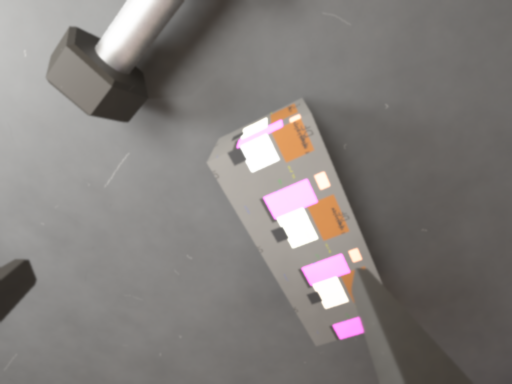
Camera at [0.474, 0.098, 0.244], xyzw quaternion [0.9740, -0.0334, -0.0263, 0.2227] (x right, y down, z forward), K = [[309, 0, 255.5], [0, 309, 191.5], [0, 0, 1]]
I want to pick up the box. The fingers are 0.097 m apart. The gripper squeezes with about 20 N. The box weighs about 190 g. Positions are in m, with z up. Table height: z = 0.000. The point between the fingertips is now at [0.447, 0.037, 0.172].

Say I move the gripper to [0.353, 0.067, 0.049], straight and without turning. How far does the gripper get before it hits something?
All the way
